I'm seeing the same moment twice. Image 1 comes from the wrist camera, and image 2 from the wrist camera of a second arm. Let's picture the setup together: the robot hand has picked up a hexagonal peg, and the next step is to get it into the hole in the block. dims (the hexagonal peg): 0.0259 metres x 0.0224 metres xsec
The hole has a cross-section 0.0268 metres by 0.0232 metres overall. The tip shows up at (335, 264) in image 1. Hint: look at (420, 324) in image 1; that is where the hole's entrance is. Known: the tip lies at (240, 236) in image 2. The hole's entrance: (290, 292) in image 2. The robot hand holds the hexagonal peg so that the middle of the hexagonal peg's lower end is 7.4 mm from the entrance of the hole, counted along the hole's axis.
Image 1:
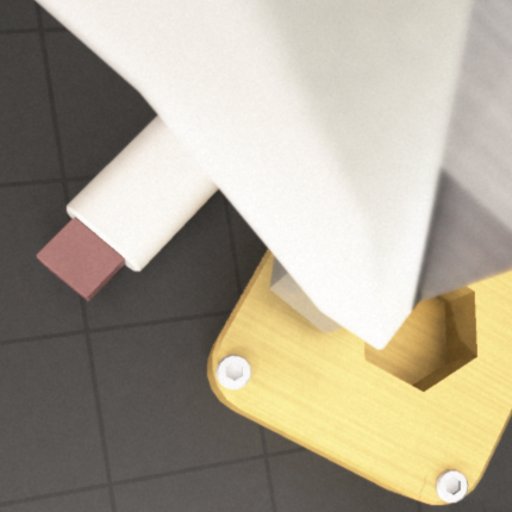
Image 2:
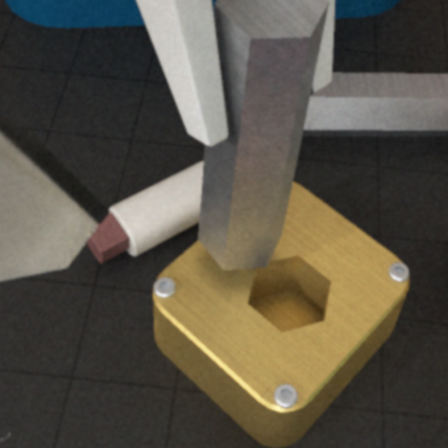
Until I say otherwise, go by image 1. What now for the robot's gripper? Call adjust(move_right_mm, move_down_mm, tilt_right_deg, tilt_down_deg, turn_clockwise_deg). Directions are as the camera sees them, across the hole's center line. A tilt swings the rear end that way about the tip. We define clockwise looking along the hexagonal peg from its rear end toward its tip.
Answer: adjust(18.6, 9.9, -2, -1, -10)
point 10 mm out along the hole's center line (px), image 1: (435, 319)
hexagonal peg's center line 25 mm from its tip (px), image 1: (366, 243)
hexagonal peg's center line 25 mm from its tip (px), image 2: (247, 188)
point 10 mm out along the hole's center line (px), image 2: (293, 274)
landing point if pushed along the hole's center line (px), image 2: (239, 249)
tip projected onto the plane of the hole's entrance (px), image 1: (328, 270)
